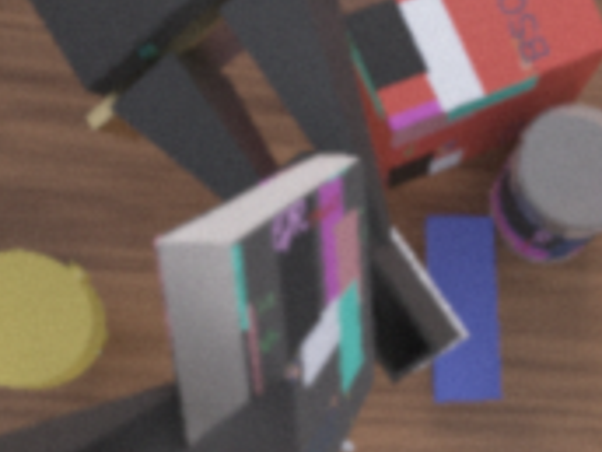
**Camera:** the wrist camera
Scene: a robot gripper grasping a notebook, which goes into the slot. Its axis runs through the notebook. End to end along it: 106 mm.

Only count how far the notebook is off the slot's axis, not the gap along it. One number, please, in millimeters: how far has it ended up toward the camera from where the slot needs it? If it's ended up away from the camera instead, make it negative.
+2.8 mm
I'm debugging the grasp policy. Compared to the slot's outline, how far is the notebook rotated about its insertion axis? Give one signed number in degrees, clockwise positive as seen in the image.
37°
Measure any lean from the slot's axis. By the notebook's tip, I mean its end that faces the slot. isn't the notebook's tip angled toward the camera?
no
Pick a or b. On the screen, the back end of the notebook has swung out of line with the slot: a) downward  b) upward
a
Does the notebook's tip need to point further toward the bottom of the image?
Yes
